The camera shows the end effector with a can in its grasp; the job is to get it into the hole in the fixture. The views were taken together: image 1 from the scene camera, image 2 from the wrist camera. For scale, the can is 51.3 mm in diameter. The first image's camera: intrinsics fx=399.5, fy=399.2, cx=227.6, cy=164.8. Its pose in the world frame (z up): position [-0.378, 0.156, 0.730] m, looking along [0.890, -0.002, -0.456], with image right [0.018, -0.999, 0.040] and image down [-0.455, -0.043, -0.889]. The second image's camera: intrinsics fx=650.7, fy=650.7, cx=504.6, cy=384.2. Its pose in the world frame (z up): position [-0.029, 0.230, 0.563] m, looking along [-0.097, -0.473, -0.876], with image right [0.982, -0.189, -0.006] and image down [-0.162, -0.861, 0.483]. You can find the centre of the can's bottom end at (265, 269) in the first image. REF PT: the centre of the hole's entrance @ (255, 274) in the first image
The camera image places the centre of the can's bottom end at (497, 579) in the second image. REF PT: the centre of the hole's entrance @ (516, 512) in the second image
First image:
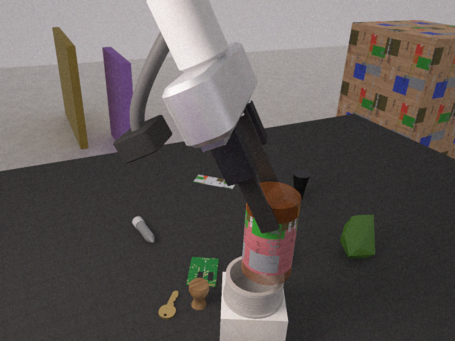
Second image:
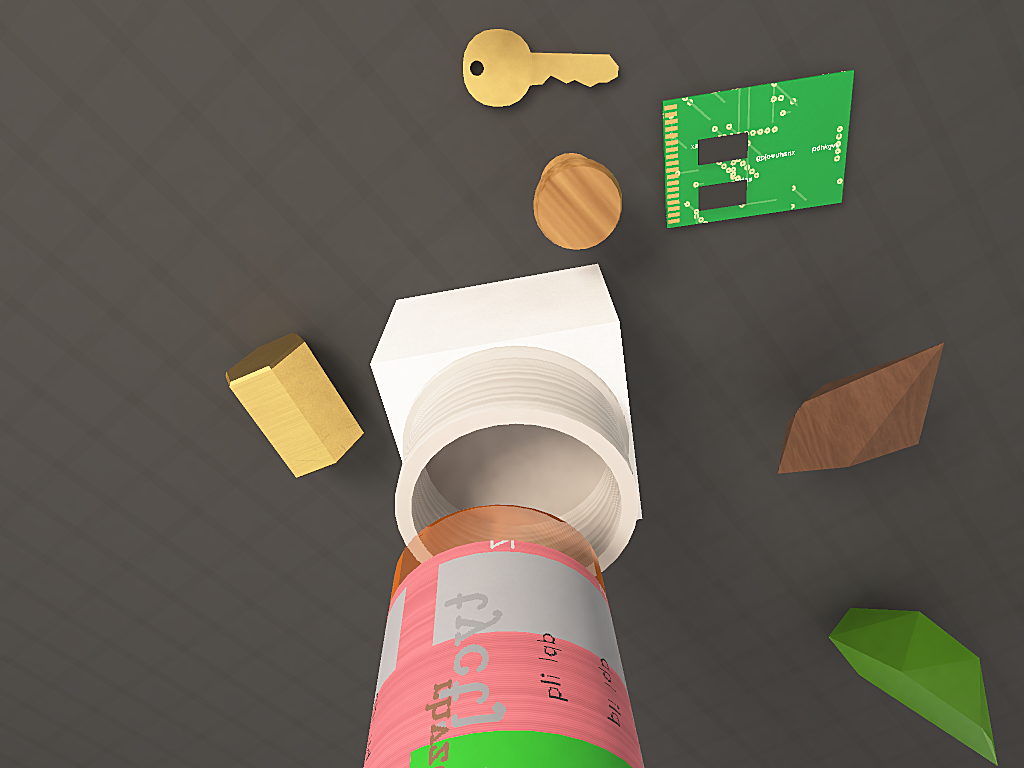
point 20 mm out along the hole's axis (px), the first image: (256, 259)
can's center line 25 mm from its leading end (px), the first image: (267, 250)
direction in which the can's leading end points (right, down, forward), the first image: [-0.05, 0.91, 0.42]
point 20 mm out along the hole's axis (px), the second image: (517, 569)
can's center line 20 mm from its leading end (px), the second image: (499, 646)
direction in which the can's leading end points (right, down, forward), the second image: [-0.03, -0.48, 0.88]
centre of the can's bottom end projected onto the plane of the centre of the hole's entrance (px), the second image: (498, 545)
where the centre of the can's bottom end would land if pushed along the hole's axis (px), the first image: (264, 278)
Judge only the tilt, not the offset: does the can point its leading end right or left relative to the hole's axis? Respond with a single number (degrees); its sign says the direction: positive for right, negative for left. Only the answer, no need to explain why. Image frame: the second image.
-2
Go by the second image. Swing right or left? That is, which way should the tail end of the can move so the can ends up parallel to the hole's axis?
left
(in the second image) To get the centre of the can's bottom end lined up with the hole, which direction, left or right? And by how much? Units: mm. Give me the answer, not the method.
4.6 mm right
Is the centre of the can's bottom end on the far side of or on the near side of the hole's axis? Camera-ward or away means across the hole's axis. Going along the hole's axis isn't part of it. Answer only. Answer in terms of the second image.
far side
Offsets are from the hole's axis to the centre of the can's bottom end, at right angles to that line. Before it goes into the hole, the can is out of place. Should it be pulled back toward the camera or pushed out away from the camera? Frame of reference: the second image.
Pulled back
